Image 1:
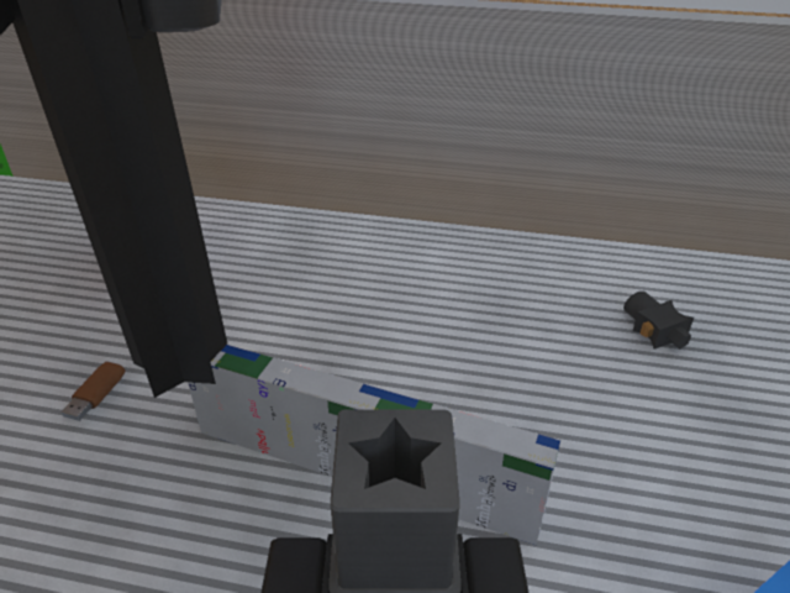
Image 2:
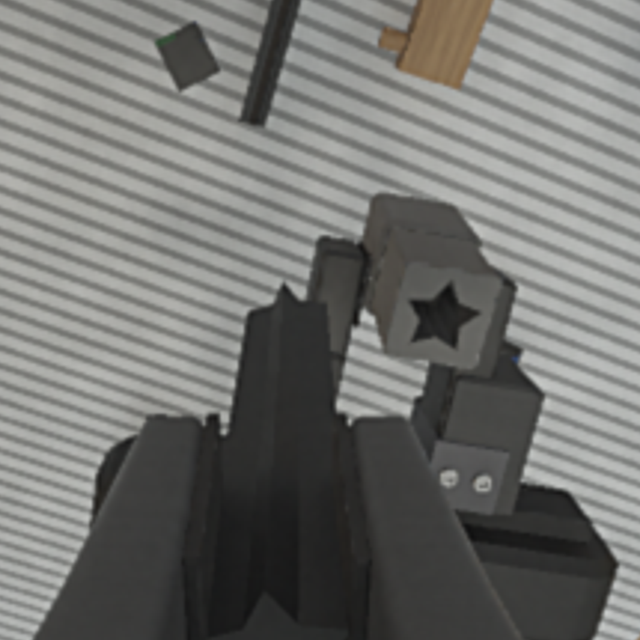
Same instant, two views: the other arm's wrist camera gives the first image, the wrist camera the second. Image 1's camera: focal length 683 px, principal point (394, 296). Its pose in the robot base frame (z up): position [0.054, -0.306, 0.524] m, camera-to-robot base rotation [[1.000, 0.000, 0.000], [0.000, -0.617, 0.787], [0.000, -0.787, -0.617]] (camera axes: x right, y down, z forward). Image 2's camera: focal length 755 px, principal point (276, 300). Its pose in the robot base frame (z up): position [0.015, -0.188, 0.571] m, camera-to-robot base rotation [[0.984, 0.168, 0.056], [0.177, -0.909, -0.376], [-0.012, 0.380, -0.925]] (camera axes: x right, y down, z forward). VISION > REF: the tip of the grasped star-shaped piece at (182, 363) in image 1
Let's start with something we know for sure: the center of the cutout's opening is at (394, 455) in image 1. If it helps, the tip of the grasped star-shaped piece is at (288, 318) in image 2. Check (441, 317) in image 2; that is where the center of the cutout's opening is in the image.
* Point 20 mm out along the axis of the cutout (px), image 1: (394, 359)
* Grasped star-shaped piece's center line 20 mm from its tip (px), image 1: (147, 244)
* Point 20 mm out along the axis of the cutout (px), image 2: (464, 366)
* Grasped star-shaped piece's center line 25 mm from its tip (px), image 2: (285, 395)
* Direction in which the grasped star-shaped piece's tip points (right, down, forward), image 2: [0.03, -0.39, 0.92]
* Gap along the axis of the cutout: 17 mm
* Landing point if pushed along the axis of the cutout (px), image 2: (288, 280)
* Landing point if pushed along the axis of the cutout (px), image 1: (204, 444)

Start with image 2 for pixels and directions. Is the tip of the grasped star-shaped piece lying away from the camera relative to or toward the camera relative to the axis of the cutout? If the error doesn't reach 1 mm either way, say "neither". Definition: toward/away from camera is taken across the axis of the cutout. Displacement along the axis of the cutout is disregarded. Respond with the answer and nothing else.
Toward

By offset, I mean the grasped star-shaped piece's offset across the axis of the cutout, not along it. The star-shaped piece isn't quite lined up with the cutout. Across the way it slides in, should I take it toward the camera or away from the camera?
away

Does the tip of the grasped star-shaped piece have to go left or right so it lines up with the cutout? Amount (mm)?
26 mm right

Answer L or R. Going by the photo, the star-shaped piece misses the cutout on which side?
L

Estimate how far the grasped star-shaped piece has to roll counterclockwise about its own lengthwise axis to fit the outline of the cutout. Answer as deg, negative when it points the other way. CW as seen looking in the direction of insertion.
-18

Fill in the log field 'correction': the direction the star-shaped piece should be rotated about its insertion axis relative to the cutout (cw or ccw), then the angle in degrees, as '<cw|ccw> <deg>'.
cw 18

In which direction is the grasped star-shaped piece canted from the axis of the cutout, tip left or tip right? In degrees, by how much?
1° right

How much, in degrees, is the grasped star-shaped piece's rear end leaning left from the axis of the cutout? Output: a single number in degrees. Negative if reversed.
1

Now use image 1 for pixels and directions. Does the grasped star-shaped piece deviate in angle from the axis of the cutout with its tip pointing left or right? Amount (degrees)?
1° right
